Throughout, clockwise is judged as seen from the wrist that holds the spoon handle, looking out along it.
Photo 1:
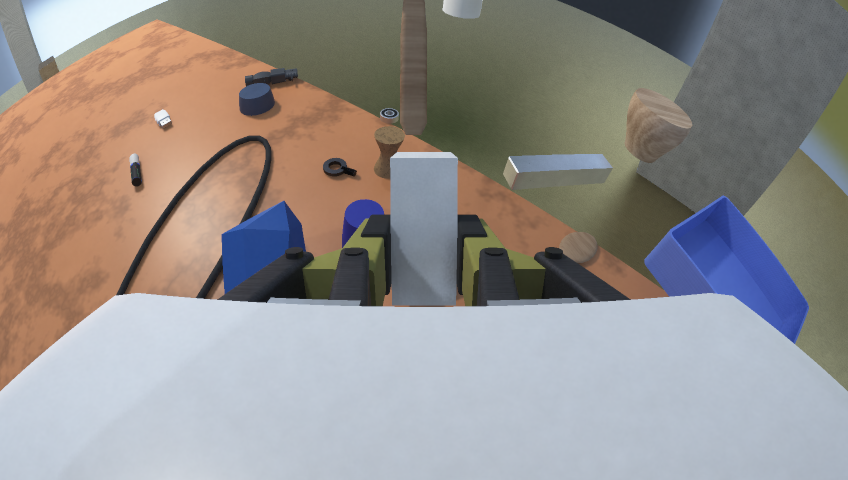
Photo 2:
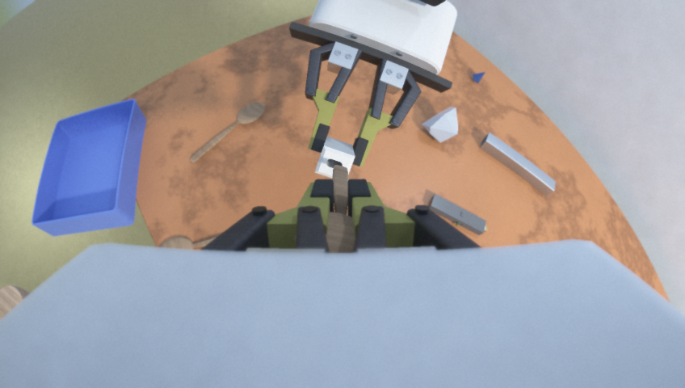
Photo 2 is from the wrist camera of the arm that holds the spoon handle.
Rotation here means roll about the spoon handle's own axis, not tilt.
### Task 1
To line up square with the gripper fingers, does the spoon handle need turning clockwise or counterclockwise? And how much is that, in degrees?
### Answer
16° counterclockwise

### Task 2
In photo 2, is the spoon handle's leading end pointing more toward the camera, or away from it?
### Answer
away

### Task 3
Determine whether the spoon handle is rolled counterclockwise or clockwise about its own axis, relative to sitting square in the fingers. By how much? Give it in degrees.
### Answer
16° clockwise
